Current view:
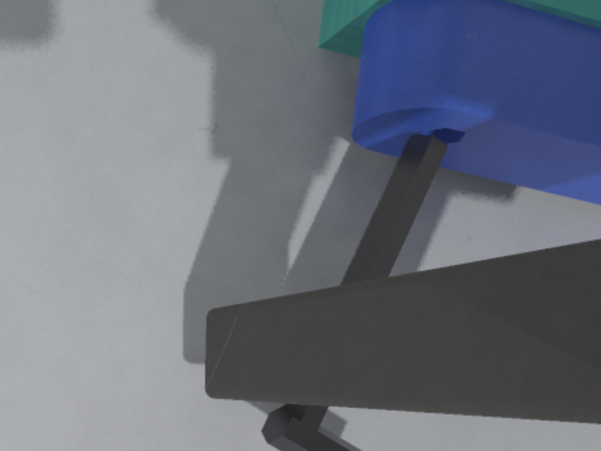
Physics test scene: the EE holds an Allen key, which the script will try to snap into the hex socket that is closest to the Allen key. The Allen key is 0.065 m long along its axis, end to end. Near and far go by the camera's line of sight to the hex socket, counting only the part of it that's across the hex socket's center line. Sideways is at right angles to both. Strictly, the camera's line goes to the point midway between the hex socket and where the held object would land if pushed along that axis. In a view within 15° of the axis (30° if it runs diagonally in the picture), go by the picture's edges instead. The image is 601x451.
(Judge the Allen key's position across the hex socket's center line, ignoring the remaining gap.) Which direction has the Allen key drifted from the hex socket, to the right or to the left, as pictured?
It has drifted to the left.
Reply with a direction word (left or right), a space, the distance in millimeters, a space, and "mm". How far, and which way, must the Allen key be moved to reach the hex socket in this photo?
right 2.1 mm
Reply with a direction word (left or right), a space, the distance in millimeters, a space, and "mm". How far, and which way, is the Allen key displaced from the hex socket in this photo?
left 2.1 mm
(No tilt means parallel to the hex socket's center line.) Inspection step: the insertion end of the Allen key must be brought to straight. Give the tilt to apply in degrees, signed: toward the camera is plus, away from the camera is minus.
12°
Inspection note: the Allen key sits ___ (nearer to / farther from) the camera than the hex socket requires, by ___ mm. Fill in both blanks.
Nearer to, 2.5 mm
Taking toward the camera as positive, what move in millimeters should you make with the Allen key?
-2.5 mm
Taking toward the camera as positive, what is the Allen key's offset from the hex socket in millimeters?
2.5 mm
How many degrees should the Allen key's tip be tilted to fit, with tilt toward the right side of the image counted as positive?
-15°
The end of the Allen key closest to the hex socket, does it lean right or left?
It leans right.
